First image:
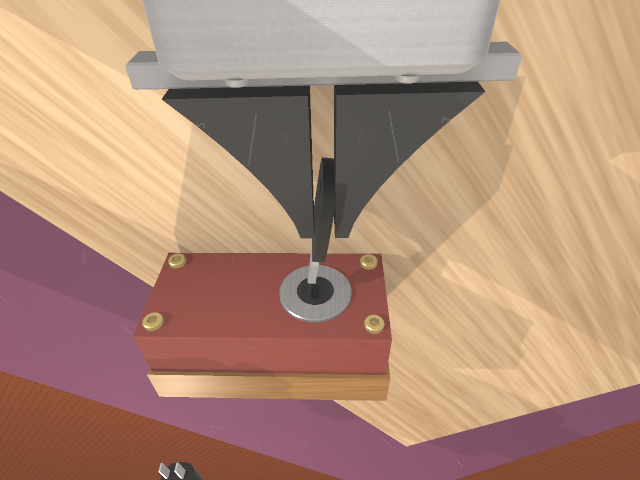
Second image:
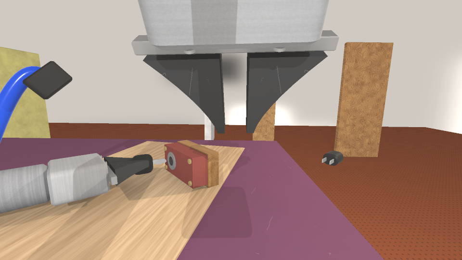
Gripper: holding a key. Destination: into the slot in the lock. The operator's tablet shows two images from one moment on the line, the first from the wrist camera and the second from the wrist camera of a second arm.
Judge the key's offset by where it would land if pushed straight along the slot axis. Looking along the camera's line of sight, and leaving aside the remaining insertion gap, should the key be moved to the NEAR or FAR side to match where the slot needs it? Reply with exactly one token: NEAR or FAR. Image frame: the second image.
FAR
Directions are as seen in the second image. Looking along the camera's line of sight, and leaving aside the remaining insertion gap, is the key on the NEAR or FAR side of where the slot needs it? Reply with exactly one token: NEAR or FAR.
NEAR
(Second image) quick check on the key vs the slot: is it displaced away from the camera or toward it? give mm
toward the camera, 2.0 mm
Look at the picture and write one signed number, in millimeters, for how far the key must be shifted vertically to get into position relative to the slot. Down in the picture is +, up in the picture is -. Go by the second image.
+1.9 mm
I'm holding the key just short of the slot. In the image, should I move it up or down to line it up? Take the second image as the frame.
down
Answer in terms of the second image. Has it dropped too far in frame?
No
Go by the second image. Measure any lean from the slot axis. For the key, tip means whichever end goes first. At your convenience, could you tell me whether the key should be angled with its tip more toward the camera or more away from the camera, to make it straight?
Away
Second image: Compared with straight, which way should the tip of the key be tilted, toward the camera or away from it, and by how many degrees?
Away from the camera, 7.9°
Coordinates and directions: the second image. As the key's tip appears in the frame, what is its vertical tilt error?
Tip tilted down
